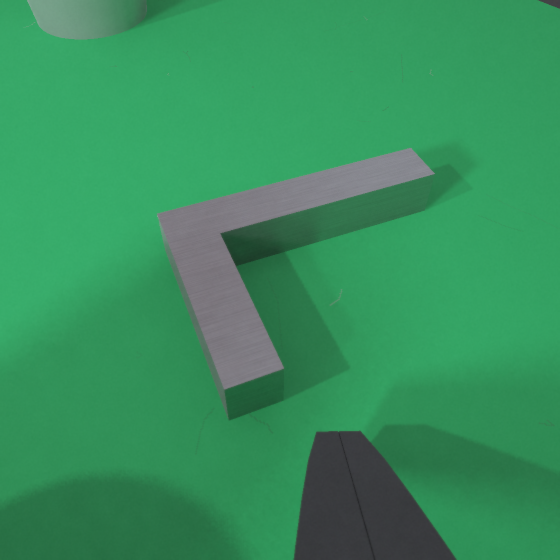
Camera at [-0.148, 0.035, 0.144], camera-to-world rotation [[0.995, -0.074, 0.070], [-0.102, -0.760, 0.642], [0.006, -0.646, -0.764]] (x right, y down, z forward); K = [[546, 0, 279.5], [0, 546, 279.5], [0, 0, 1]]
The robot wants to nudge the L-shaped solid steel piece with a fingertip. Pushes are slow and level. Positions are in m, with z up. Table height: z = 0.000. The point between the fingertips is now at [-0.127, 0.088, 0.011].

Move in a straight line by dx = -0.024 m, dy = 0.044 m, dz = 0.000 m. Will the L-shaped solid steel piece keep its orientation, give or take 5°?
No
